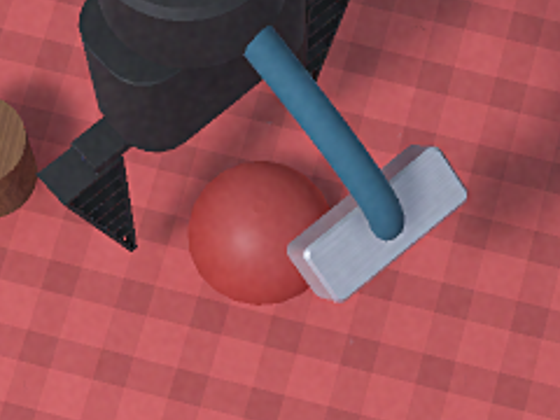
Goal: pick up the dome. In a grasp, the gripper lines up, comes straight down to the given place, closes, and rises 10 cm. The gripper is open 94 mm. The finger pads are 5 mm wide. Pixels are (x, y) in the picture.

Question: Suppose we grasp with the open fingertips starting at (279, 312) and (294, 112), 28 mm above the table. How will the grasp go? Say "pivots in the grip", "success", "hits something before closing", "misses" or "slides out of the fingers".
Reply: slides out of the fingers
